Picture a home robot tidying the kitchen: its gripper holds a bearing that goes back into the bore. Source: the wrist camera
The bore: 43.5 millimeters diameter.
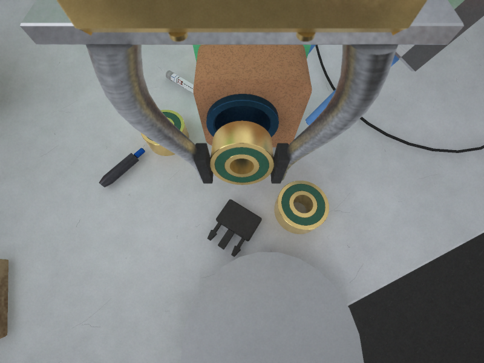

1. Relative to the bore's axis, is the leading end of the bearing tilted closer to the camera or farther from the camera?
Farther

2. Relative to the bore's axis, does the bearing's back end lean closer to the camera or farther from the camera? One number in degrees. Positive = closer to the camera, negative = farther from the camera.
12.5

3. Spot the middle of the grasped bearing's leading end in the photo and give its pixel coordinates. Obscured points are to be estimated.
[242, 145]

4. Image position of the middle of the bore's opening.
[242, 127]

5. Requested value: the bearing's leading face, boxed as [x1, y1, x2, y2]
[212, 121, 272, 164]

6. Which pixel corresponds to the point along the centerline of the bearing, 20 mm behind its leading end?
[241, 165]

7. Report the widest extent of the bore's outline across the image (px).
56 px

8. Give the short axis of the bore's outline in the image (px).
36 px

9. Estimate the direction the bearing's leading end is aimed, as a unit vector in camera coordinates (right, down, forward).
[0.01, -0.81, 0.59]

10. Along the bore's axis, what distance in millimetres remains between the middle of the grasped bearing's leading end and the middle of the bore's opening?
18.7 mm

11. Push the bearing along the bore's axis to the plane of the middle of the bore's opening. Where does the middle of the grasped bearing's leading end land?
[242, 124]
